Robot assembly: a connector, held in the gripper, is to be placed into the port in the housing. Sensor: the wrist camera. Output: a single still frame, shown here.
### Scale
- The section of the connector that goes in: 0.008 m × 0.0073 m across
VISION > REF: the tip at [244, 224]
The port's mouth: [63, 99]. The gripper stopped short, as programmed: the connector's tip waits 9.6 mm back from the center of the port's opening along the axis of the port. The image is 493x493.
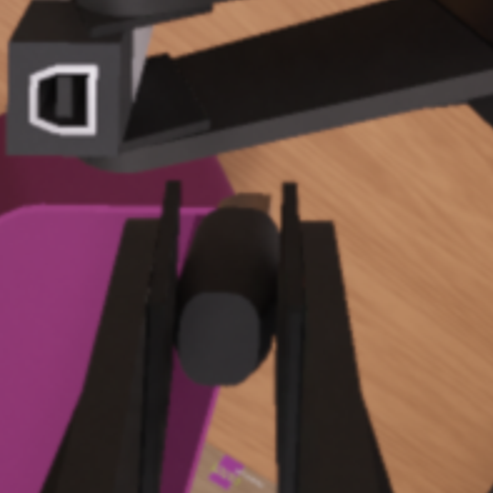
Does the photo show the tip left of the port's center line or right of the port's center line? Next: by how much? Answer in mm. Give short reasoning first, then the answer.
Tip at [244, 224], port at [63, 99]
Gap along the axis ≈ 9.6 mm
Pushed straight in, it lands at [247, 177]
Its miss has a component of 197.3 px right
Scale that way ≈ 6.63 px/mm
Offset = 197.3 / 6.63 = 29.8 mm
Answer: right, 29.8 mm
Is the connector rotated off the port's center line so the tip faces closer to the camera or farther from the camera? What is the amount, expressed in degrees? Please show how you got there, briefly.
If it were straight, the connector would be seen about 37° from end-on
It's seen about 17° from end-on
Its rear end leans 37 - 17 = 20° closer to the camera, so its tip points farther from the camera
Answer: farther, 20°
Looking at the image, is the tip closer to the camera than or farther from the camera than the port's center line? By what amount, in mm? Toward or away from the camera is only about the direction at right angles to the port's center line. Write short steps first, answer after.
Tip at [244, 224], port at [63, 99]
Gap along the axis ≈ 9.6 mm
Pushed straight in, it lands at [247, 177]
Its miss has a component of 39.0 px farther from the camera
Scale that way ≈ 6.41 px/mm
Offset = 39.0 / 6.41 = 6.1 mm
Answer: farther, 6.1 mm
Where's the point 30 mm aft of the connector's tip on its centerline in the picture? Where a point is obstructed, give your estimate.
[224, 316]
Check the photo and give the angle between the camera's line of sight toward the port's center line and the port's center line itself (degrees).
34°
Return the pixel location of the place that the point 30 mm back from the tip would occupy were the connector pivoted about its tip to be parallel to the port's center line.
[231, 425]
